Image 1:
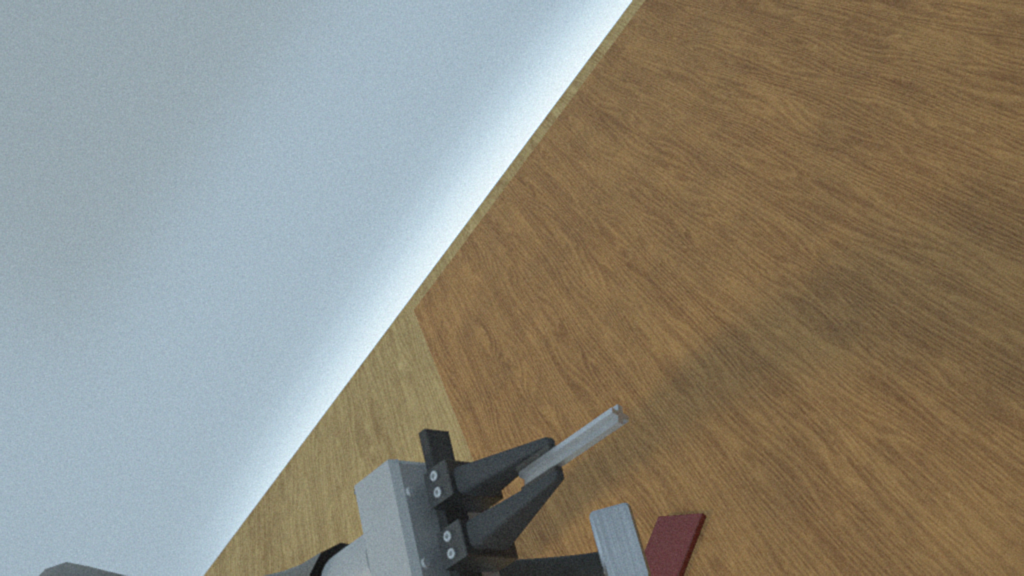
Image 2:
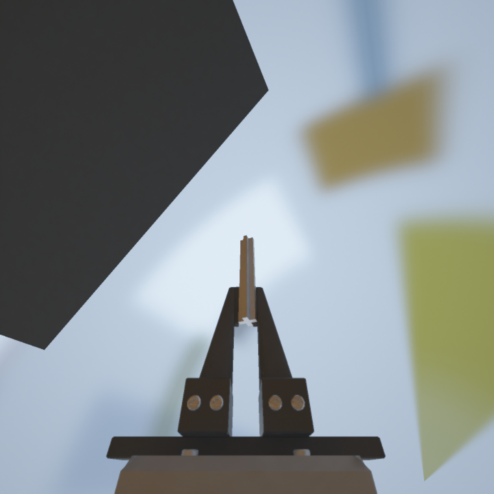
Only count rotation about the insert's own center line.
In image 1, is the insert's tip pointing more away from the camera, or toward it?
toward

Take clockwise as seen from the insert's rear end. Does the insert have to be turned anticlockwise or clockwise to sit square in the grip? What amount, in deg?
clockwise, 20 degrees

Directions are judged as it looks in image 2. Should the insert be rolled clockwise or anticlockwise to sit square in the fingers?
clockwise

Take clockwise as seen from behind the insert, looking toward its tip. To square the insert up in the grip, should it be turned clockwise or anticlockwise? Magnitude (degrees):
clockwise, 20 degrees
